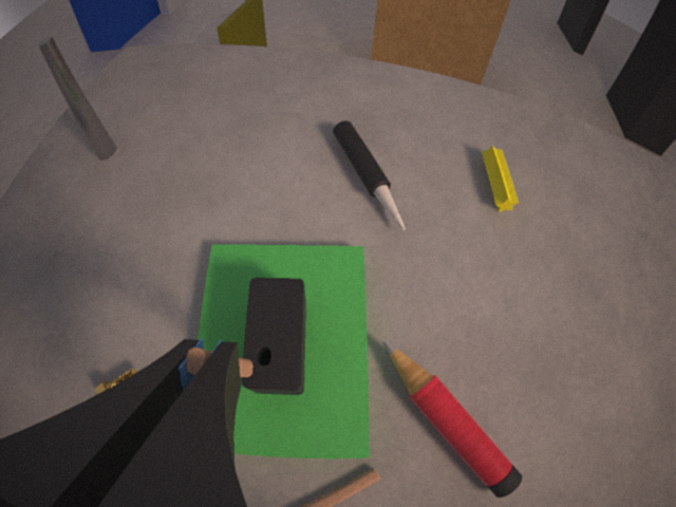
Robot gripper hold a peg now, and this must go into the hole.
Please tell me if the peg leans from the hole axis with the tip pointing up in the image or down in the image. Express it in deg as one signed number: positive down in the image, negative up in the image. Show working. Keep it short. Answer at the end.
Tip at [246, 368]
50 mm back along its center line: [208, 363]
If it were straight, that would be at [214, 342]
The difference has a component of 20.8 px down in the image
At about 3.17 px/mm, that's 20.8 / 3.17 = 6.6 mm
Its rear end leans asin(6.6 / 50) = 8° that way, so its tip points up in the image
Answer: -8
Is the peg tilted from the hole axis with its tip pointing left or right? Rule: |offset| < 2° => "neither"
neither
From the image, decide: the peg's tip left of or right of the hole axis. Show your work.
Tip at [246, 368], hole at [264, 356]
Gap along the axis ≈ 6.8 mm
Pushed straight in, it lands at [249, 370]
Its miss has a component of 13.6 px left
Scale that way ≈ 2.13 px/mm
Offset = 13.6 / 2.13 = 6.4 mm
Answer: Left
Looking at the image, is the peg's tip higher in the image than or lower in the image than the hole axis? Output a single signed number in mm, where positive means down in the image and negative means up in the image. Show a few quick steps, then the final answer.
Tip at [246, 368], hole at [264, 356]
Gap along the axis ≈ 6.8 mm
Pushed straight in, it lands at [249, 370]
Its miss has a component of 14.7 px down in the image
Scale that way ≈ 2.12 px/mm
Offset = 14.7 / 2.12 = 6.9 mm
Answer: 6.9
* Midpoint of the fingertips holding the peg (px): [213, 361]
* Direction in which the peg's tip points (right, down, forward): [0.00, 0.35, 0.94]
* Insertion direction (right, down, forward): [-0.02, 0.47, 0.88]
